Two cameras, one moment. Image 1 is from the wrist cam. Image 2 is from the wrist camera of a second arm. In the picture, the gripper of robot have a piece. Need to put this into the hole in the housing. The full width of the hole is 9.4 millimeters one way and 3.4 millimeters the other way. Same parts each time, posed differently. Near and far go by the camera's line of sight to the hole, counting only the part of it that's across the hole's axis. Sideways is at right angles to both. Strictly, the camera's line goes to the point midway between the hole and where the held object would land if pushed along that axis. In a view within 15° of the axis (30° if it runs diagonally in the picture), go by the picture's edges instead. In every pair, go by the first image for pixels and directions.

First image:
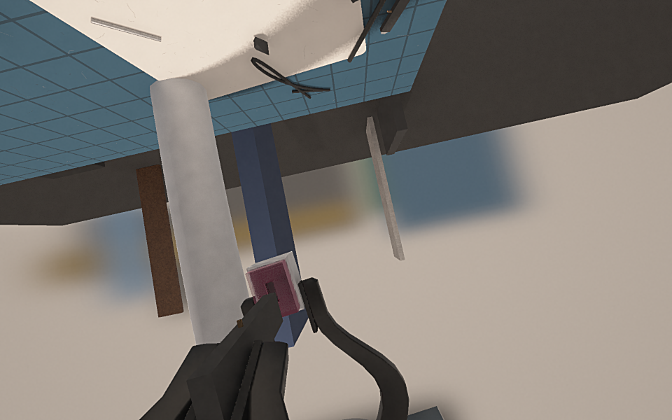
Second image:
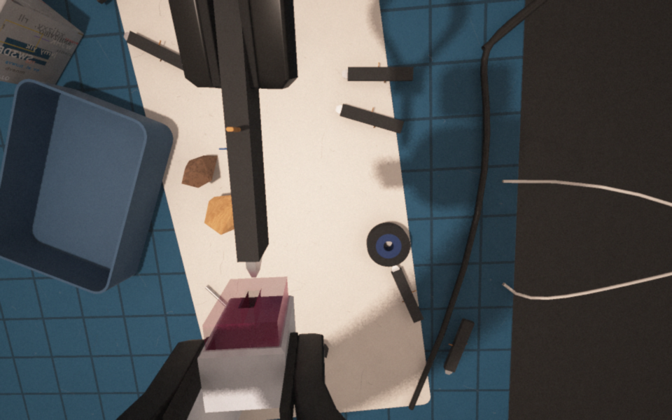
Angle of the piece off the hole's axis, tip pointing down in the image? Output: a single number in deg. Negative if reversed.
0

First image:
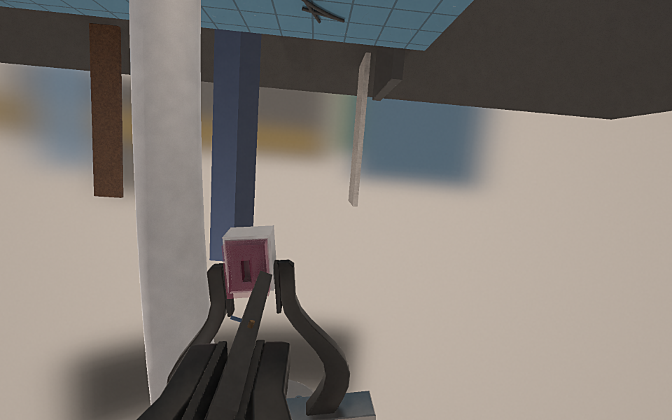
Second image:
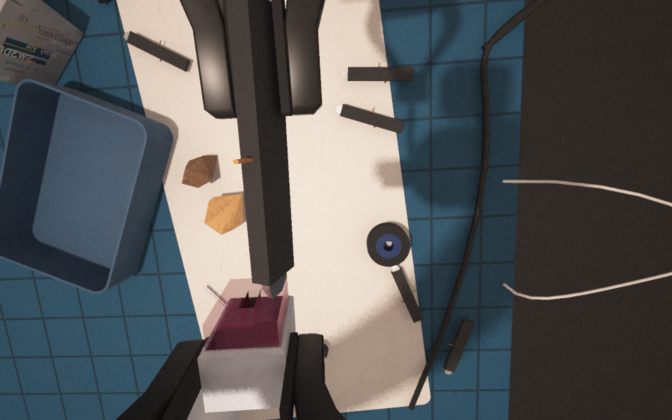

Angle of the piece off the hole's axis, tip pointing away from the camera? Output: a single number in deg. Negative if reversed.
0
